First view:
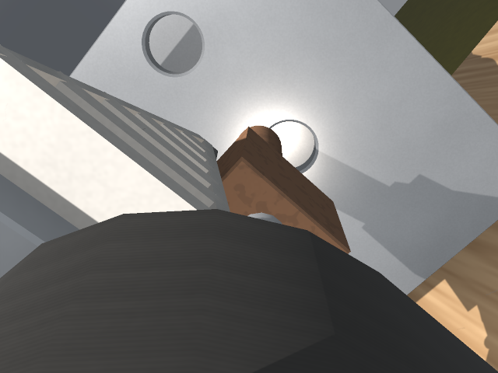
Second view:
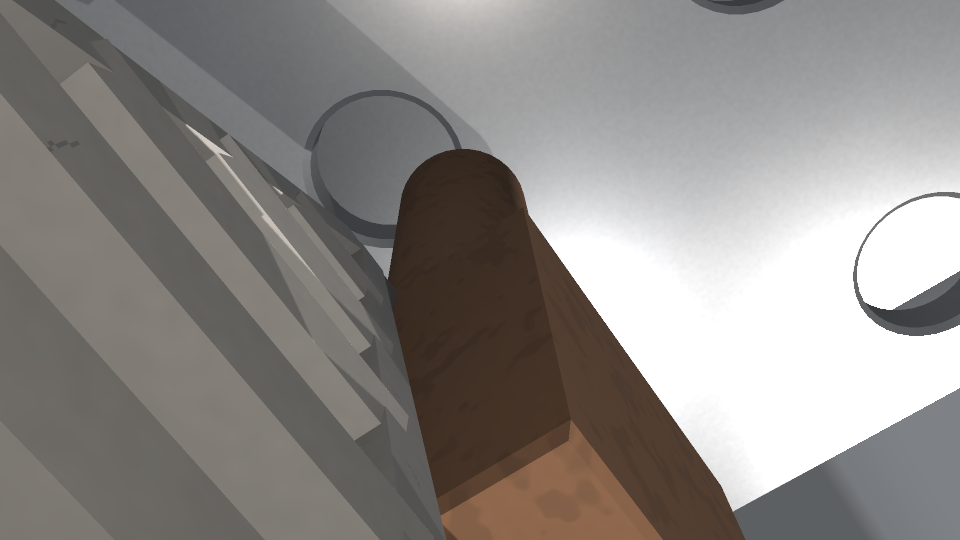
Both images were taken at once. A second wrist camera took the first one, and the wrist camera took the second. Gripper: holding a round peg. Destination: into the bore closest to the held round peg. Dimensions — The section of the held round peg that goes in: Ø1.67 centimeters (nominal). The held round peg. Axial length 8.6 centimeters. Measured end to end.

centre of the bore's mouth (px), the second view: (384,171)
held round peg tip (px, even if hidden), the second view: (462,206)
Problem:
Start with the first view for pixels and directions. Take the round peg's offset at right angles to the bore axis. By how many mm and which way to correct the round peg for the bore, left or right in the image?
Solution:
11 mm right
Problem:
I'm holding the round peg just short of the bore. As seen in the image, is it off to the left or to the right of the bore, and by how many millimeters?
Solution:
To the left, 11 mm
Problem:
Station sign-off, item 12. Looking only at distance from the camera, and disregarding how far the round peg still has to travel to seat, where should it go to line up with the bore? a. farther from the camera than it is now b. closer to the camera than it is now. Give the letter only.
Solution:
a
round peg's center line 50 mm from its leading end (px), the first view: (254,193)
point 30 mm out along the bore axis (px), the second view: (361,247)
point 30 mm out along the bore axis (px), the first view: (294,174)
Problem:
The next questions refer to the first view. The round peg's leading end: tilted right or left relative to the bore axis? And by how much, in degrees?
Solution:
right, 0.8°
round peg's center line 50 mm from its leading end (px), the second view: (469,396)
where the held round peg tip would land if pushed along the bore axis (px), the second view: (462,199)
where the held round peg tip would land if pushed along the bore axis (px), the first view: (258,144)
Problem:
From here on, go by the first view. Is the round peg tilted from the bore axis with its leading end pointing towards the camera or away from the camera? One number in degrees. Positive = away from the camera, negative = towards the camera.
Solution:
1.0
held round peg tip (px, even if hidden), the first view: (258,147)
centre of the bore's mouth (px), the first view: (289,148)
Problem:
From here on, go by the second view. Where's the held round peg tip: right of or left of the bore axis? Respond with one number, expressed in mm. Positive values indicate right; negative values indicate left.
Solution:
11
